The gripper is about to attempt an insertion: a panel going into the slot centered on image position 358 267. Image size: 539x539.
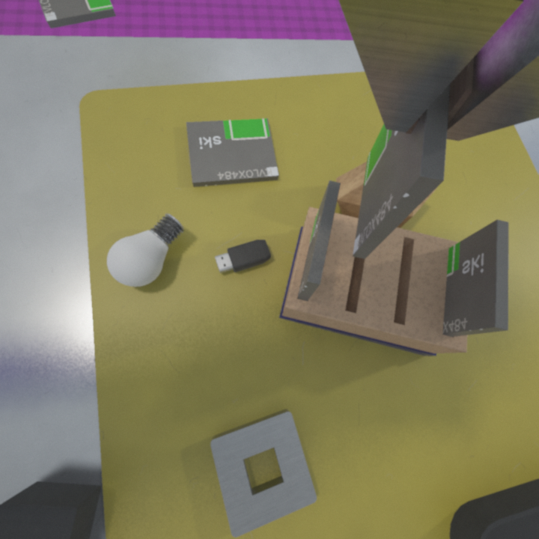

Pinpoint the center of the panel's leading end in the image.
[366, 205]
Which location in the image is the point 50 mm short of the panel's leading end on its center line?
[411, 134]
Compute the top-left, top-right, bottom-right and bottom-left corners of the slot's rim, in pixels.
[359, 226], [369, 228], [356, 313], [345, 310]
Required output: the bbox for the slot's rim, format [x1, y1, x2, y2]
[345, 226, 369, 313]
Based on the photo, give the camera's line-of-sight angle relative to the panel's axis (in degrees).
32 degrees
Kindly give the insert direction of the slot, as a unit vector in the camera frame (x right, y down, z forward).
[-0.04, 0.29, 0.96]
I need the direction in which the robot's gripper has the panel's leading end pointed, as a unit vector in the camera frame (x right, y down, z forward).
[-0.01, 0.26, 0.96]
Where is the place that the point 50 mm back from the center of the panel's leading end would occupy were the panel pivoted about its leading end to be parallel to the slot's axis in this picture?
[416, 131]
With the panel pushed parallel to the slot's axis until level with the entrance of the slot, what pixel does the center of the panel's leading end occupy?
[344, 238]
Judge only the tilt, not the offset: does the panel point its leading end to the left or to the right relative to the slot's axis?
right
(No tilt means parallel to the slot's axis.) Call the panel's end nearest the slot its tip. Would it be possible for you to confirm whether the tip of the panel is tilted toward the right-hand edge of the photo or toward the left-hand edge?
It is tilted toward the right-hand edge.
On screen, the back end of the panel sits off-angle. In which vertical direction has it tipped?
Down
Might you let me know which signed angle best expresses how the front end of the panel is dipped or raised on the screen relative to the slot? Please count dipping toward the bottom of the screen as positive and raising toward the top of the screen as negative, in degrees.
-2°
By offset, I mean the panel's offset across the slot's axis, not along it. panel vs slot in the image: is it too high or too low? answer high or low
high
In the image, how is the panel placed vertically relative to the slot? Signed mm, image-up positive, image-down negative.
+19 mm
